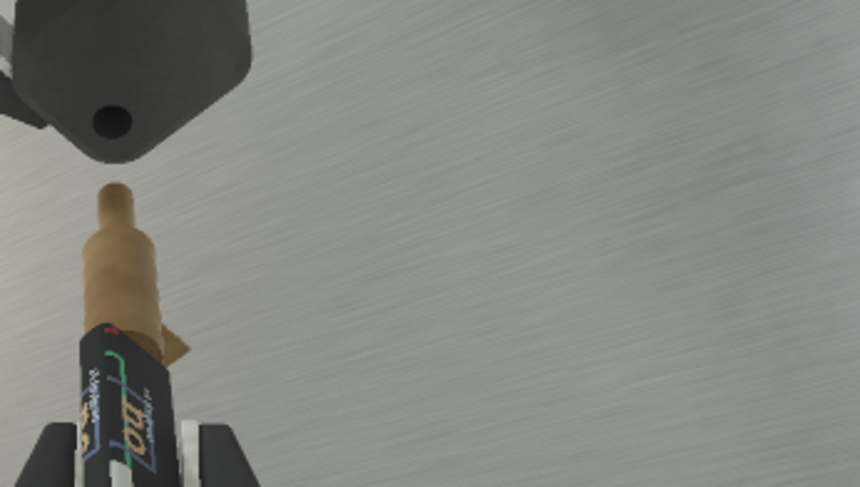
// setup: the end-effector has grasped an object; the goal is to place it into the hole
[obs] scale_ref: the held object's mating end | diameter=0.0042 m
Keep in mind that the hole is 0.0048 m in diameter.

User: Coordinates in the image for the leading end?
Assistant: (114, 197)

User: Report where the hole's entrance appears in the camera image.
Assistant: (112, 122)

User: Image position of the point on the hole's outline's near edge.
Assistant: (112, 105)

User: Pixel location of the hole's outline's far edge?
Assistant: (112, 138)

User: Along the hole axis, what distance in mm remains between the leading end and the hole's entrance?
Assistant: 11 mm

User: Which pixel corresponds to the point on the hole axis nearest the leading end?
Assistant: (112, 178)

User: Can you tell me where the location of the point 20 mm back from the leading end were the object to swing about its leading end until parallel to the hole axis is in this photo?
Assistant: (115, 318)

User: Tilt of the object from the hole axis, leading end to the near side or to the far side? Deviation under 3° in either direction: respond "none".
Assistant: Far side

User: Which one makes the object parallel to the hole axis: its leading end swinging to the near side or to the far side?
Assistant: Near side

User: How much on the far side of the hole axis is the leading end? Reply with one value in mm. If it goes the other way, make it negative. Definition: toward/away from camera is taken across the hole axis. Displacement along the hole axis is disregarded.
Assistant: +3

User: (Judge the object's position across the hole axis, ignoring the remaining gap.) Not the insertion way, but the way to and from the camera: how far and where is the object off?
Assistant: 3 mm too far from the camera
